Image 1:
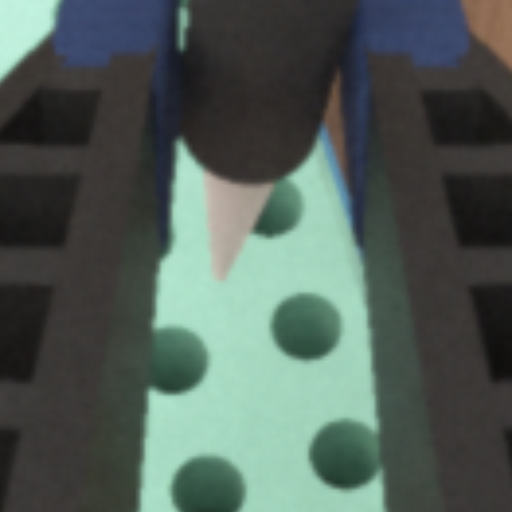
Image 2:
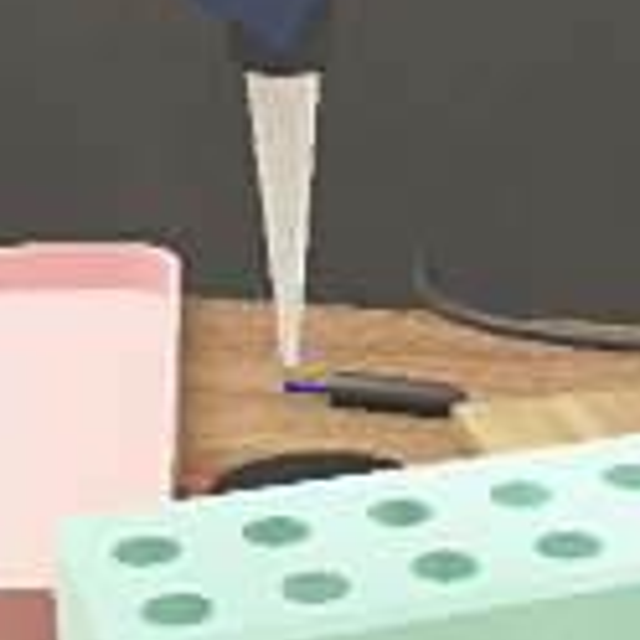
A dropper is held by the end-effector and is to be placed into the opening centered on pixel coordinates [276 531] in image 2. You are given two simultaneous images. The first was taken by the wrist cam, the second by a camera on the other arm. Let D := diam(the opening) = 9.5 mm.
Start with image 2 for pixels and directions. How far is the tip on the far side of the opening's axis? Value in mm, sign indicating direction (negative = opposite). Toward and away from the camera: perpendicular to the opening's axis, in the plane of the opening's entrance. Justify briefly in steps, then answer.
Image 2: tip at (290, 364), opening at (276, 531)
Image 1: tip at (220, 274), opening at (172, 360)
Let g be the gap along the axis, d the offset away from image 2's camera, and s the offset to the right in image 2
s ≈ 2.7 mm
In image 2 it looks 21.5 mm out along the axis: 0.9 g + 0.43 d = 21.5
In image 1 it looks 6.7 mm across the axis (right is positive): -0.99 d + 0.15 s = 6.7
Solving: g = 26.9 mm, d = -6.4 mm
=> -6.4
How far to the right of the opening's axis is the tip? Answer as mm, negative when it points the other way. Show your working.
Tip at (290, 364), opening at (276, 531)
Gap along the axis ≈ 26.7 mm
Pushed straight in, it lands at (296, 550)
Its miss has a component of 19.8 px to the right
Scale that way ≈ 7.4 px/mm
Offset = 19.8 / 7.4 = 2.7 mm
=> 2.7
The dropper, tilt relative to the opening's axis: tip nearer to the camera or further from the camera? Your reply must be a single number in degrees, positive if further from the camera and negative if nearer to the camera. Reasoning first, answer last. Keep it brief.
If it were straight, the dropper would be seen about 69° from end-on
It's seen about 65° from end-on
Its upper end leans 69 - 65 = 4° nearer to the camera, so its tip points further from the camera
=> 4
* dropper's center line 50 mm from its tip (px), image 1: (258, 68)
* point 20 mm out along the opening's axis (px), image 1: (166, 313)
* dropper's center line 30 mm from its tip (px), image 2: (284, 139)
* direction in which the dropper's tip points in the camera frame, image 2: [-0.02, 0.88, 0.48]
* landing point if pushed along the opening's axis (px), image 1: (221, 341)
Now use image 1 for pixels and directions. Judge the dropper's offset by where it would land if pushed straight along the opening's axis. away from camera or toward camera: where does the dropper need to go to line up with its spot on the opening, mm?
toward camera, 2.1 mm
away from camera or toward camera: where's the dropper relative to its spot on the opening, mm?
away from camera, 2.1 mm
